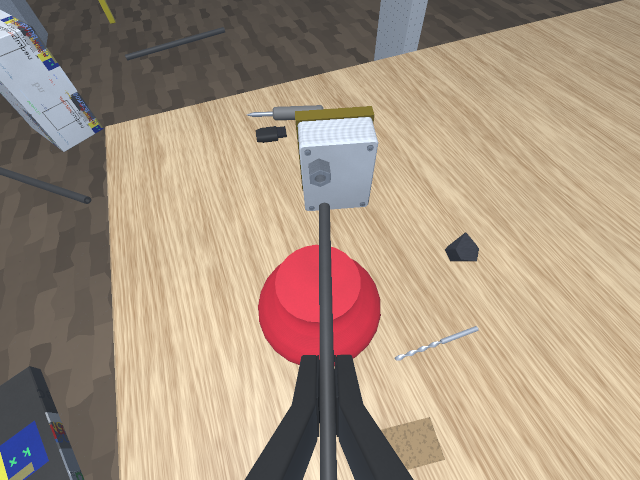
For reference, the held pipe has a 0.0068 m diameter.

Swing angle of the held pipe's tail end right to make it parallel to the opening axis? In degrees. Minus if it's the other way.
4.5
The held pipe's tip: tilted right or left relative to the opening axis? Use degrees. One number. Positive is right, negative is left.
4.5
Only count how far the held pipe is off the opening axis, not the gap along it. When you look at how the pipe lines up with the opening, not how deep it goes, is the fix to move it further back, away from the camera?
Yes
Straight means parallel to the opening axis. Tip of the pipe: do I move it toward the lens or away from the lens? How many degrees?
Away from the lens, 1.6°
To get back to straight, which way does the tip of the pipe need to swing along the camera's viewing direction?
Away from the camera
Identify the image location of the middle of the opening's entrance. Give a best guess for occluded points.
(320, 179)
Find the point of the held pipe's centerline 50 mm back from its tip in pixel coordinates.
(325, 280)
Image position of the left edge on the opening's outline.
(315, 179)
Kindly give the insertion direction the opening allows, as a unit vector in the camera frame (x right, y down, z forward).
[-0.08, -0.83, 0.55]
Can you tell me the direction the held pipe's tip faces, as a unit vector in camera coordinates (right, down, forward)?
[-0.01, -0.85, 0.53]
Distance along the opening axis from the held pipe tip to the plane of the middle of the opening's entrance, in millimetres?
30.9 mm
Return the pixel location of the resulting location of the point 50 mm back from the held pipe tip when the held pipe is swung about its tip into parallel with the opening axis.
(332, 278)
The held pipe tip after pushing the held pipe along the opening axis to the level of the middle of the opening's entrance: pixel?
(320, 170)
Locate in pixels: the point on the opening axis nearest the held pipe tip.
(324, 214)
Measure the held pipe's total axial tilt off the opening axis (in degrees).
4.7°
